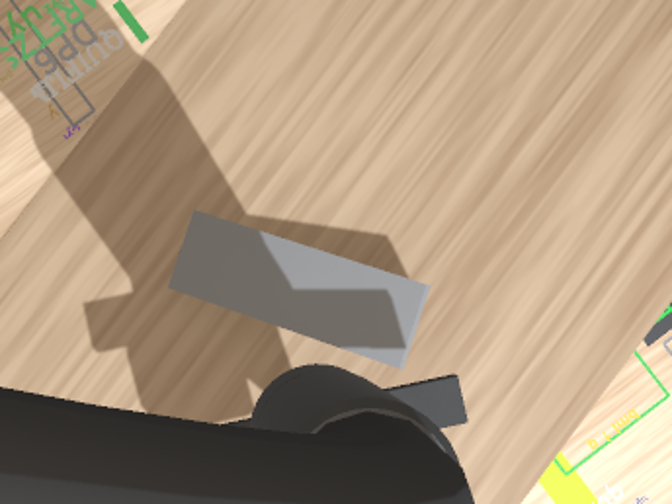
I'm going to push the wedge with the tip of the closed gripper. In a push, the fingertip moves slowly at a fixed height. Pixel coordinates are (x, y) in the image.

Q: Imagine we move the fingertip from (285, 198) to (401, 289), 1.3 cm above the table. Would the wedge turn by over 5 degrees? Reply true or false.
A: true
